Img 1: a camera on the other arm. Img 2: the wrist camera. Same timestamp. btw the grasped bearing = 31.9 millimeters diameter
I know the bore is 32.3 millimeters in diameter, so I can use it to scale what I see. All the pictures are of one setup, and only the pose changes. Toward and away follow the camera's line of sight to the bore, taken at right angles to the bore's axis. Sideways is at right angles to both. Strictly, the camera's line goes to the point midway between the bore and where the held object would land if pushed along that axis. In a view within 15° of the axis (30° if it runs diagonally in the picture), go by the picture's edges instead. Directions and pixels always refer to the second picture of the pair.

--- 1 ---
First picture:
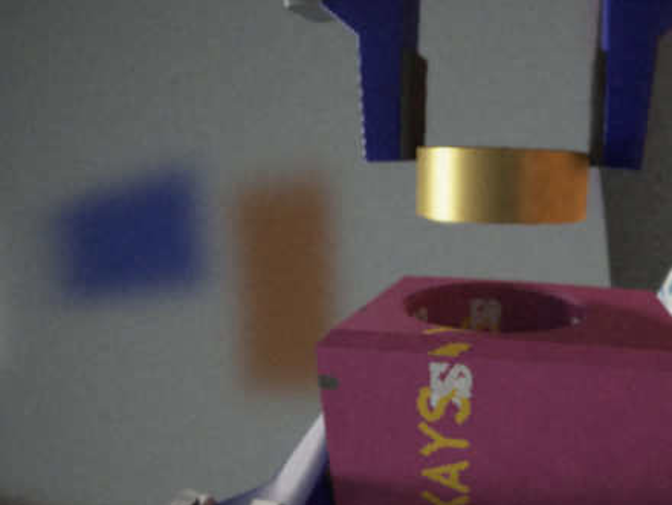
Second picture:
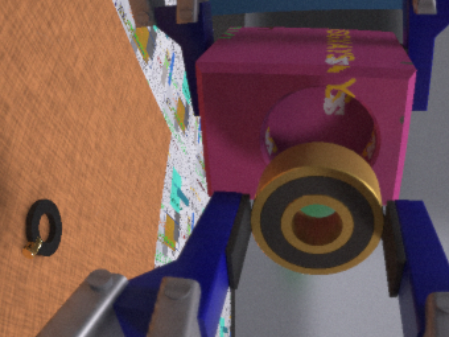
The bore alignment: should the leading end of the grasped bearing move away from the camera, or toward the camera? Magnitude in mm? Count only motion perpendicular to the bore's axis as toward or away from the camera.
Toward, 8 mm
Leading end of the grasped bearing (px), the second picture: (318, 198)
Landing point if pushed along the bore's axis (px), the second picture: (320, 167)
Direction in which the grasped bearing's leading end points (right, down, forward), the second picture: [0.09, -0.43, 0.90]

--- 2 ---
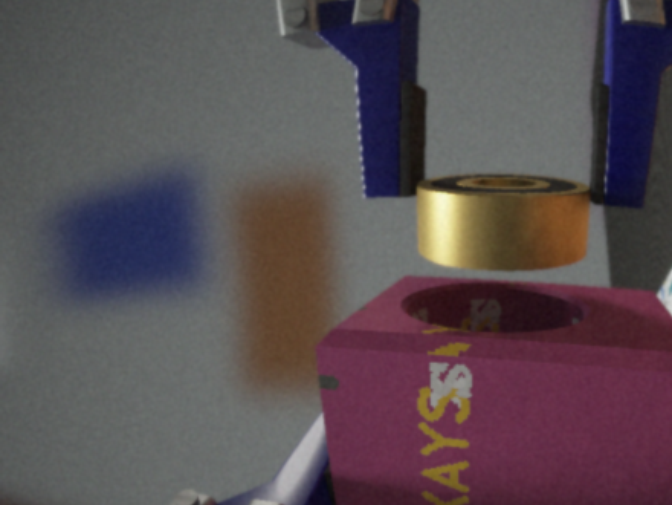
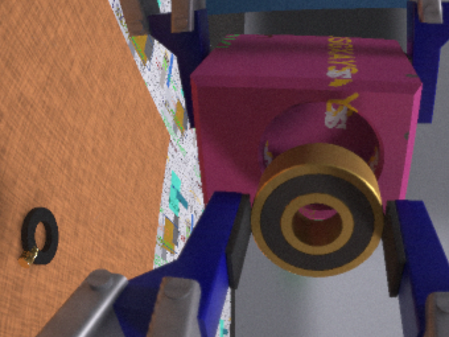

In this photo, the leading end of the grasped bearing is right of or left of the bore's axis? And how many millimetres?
0 mm

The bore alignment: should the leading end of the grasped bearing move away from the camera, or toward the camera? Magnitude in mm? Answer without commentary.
Toward, 7 mm
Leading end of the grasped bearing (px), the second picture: (318, 200)
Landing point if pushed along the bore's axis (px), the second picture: (319, 180)
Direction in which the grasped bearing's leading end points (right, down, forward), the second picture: [0.08, -0.38, 0.92]

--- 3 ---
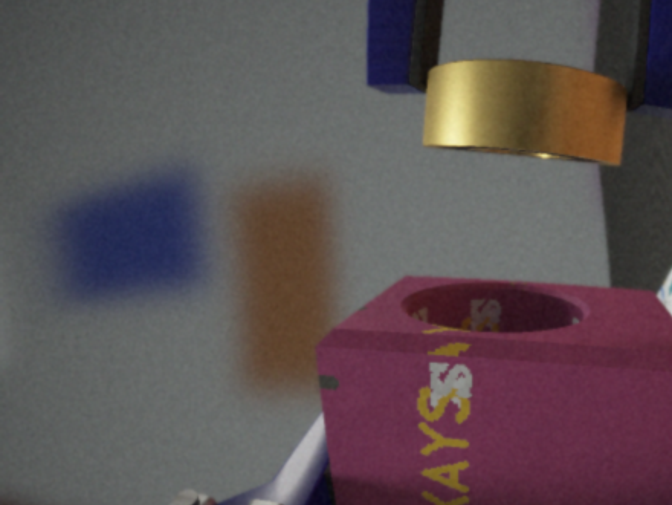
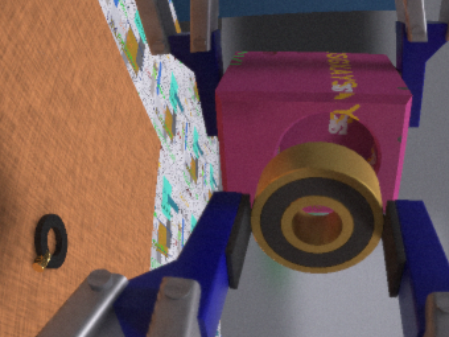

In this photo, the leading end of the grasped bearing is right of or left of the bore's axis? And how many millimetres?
Left, 3 mm

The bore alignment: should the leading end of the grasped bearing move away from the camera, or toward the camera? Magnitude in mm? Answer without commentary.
Away, 5 mm
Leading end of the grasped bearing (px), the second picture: (318, 196)
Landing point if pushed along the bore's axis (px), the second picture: (315, 148)
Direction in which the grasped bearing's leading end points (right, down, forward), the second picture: [0.08, -0.47, 0.88]

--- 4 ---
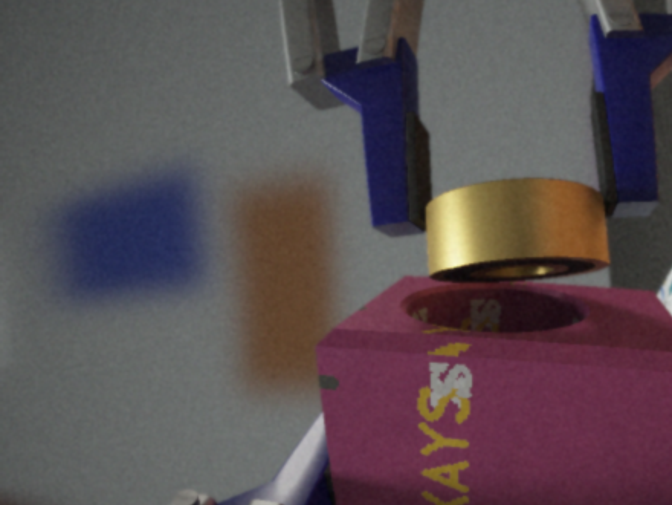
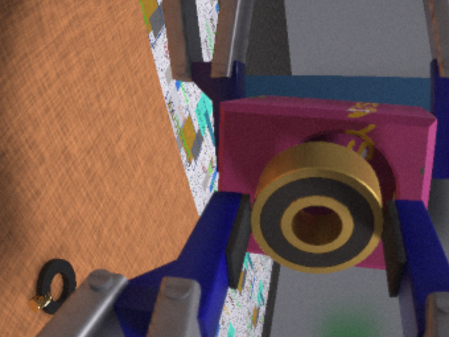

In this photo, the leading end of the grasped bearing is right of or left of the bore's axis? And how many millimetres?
Left, 4 mm
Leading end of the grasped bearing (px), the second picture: (318, 196)
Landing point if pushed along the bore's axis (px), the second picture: (321, 190)
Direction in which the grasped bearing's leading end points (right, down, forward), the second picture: [0.08, -0.47, 0.88]

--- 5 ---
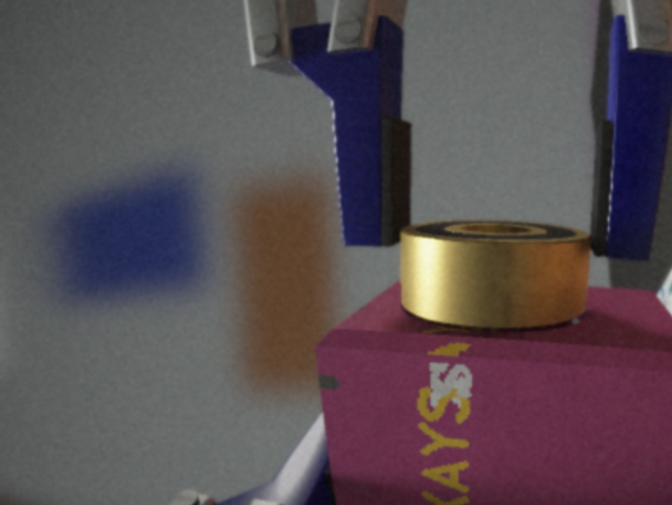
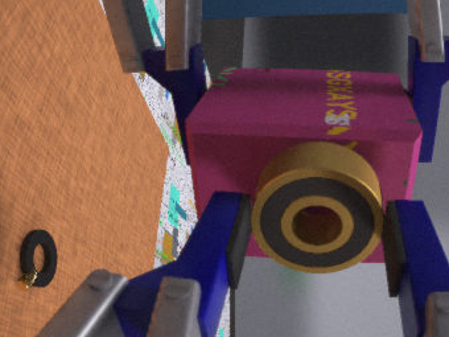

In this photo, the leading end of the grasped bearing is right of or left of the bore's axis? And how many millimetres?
0 mm

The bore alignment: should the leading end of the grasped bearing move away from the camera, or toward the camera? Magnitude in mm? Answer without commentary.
Away, 4 mm
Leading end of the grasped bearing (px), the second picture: (318, 196)
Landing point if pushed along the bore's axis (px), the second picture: (318, 193)
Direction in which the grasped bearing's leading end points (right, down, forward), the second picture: [0.08, -0.47, 0.88]
